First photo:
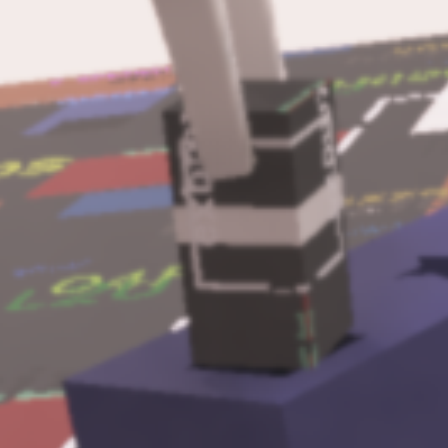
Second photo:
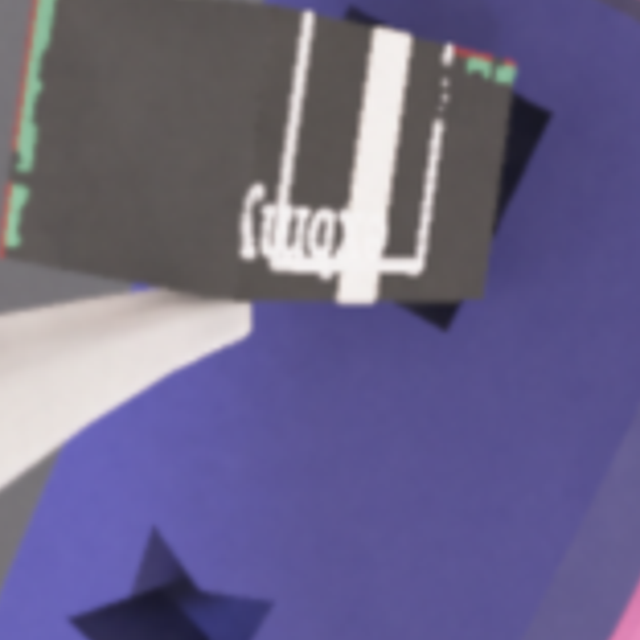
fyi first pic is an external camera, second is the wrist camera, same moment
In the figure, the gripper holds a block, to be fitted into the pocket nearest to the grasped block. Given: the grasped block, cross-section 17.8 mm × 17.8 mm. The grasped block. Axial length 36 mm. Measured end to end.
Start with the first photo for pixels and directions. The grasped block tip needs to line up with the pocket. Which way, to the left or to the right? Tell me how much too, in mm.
right, 0.2 mm
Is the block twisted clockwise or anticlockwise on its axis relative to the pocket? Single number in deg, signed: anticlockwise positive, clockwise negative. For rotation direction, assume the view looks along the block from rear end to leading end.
19.5
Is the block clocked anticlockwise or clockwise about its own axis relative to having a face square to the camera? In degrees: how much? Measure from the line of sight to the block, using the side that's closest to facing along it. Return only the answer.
clockwise, 22.3°
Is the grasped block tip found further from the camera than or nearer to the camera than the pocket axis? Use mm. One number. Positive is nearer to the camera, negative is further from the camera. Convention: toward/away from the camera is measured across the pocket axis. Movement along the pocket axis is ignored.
0.1
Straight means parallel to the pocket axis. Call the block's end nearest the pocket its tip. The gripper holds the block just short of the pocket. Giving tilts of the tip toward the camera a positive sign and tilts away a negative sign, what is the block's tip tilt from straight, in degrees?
-3.7°
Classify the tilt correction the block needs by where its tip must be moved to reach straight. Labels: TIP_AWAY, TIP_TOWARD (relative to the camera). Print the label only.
TIP_TOWARD
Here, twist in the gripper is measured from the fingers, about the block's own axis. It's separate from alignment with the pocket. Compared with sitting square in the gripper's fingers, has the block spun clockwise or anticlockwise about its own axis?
clockwise
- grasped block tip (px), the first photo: [274, 344]
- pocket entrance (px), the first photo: [277, 351]
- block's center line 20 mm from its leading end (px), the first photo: [260, 207]
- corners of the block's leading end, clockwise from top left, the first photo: [191, 364], [238, 320], [353, 324], [313, 369]
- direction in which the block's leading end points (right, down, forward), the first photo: [0.06, 0.92, 0.39]
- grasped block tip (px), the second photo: [393, 165]
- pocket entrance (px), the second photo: [397, 167]
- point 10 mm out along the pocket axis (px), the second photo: [344, 166]
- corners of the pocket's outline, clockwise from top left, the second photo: [349, 4], [553, 112], [447, 333], [249, 219]
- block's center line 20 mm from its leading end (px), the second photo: [259, 150]
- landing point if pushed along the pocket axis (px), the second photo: [399, 165]
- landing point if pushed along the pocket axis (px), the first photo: [275, 352]
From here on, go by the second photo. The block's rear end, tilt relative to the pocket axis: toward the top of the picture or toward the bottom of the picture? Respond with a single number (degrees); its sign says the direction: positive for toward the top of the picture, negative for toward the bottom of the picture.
2.4
